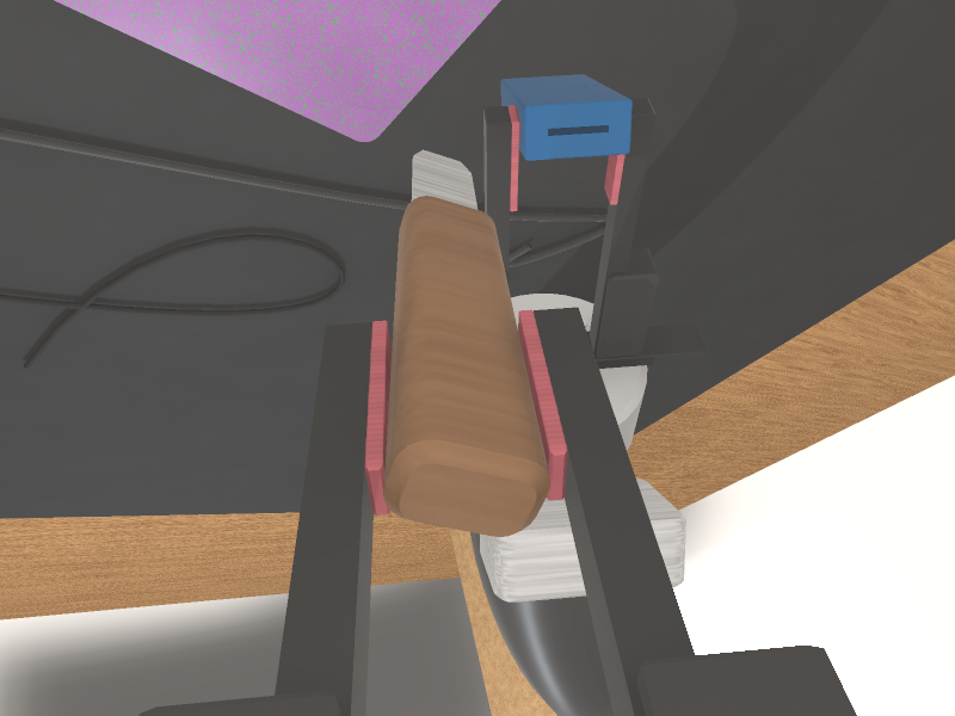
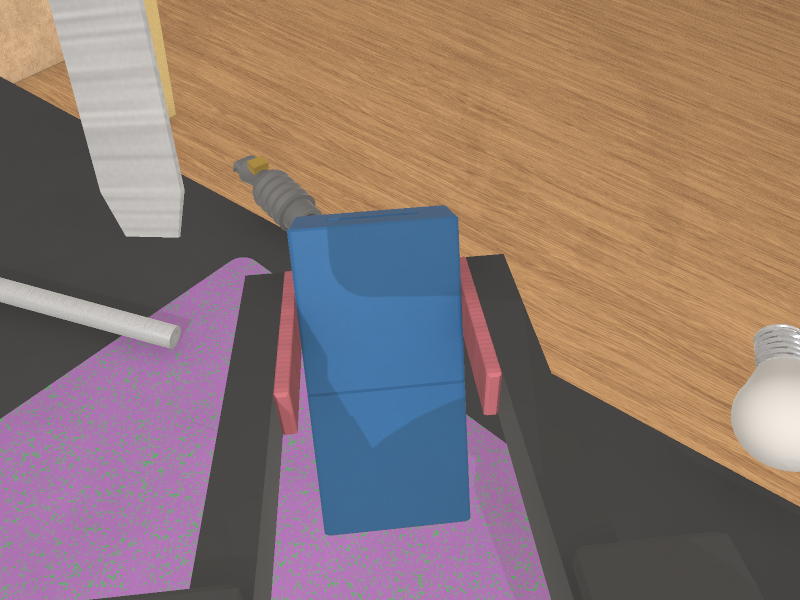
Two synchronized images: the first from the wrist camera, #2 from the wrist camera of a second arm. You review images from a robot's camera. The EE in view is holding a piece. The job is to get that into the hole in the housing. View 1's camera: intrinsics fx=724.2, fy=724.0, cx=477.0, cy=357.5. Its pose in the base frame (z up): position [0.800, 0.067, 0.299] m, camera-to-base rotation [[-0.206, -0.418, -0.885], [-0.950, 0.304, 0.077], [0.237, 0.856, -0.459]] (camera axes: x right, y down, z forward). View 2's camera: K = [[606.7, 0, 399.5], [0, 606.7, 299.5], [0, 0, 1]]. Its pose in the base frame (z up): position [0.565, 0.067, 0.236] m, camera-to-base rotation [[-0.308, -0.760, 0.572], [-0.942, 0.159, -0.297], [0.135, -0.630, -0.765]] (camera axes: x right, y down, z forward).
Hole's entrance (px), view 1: [578, 130]
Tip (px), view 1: [441, 156]
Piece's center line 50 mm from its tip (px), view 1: [447, 228]
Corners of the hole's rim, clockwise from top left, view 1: [547, 128], [608, 124], [608, 132], [547, 136]
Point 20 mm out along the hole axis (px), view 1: [593, 144]
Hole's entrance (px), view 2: [371, 216]
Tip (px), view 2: [152, 236]
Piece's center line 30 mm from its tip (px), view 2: [107, 50]
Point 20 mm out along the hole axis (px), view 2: [362, 103]
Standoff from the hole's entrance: 0.3 mm
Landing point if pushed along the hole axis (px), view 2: [153, 238]
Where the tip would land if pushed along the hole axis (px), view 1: [441, 156]
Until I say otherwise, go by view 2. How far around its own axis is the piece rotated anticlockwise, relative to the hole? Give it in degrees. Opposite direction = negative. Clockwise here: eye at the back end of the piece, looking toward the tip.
-21
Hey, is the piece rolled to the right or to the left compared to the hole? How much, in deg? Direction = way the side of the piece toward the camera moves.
Left, 21 degrees
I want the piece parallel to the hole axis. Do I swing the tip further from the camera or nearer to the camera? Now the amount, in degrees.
Nearer, 6 degrees
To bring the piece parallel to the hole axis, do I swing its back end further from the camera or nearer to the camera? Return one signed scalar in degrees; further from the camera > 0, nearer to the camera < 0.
+6
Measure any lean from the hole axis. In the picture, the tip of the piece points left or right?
right
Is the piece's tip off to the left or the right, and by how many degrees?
The right, 2°
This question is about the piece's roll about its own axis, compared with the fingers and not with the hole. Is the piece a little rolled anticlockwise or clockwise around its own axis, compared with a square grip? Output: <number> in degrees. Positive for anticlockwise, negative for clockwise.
-21
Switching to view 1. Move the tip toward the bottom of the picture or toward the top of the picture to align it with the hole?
Up
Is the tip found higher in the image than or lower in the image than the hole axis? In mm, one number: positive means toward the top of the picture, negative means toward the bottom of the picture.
-6.5
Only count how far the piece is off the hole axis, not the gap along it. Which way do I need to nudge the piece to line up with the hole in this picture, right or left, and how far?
Right, 38.2 mm
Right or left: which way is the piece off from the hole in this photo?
It's off to the left.
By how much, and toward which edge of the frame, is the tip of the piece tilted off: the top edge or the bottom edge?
6° toward the top edge
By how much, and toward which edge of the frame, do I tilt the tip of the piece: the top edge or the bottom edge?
6° toward the bottom edge
